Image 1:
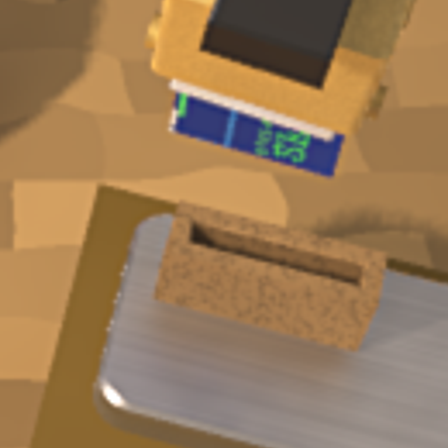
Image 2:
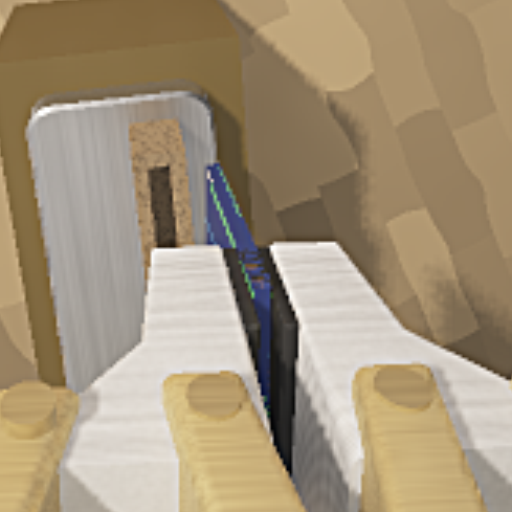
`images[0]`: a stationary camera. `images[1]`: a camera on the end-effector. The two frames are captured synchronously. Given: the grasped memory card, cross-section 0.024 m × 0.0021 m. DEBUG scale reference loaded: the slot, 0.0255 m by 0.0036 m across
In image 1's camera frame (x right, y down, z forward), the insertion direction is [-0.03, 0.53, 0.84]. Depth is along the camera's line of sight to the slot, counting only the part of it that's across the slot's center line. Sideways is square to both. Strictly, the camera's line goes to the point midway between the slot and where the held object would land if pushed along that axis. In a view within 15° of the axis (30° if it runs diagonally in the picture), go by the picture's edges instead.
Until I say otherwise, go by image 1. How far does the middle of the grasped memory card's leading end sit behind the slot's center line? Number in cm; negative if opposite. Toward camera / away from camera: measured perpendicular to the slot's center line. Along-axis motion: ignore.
0.56
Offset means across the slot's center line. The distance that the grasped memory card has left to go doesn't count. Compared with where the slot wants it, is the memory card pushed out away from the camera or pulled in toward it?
Pushed out
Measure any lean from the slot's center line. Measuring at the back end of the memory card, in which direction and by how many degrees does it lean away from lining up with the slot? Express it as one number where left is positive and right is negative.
+3.7°
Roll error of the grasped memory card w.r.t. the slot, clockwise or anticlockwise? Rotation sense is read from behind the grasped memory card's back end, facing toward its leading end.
clockwise
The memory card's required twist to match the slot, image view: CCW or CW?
CCW
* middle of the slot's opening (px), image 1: (277, 252)
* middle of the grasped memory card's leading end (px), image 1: (251, 149)
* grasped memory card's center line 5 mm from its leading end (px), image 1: (256, 129)
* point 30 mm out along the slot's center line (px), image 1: (321, 138)
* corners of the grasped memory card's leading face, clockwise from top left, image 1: (173, 120), (335, 167), (332, 179), (169, 131)
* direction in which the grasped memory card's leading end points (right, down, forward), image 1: [0.02, 0.57, 0.82]
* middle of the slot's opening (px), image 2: (166, 234)
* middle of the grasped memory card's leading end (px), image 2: (211, 237)
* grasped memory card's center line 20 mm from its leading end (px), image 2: (238, 316)
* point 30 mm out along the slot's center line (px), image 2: (185, 358)
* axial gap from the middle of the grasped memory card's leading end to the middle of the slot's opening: 1.45 cm
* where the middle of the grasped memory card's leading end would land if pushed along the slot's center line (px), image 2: (199, 190)
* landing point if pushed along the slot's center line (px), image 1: (233, 203)
